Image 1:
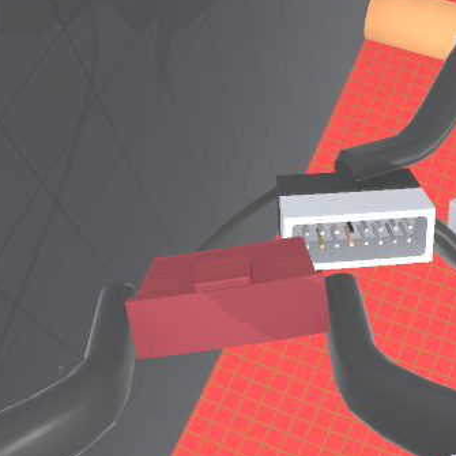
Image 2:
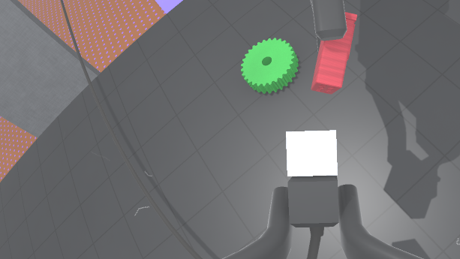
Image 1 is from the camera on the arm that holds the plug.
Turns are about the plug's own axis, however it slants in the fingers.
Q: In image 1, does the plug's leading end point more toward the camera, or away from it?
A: Away

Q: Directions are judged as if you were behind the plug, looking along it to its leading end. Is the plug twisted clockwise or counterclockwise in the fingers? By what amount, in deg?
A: Counterclockwise, 6°
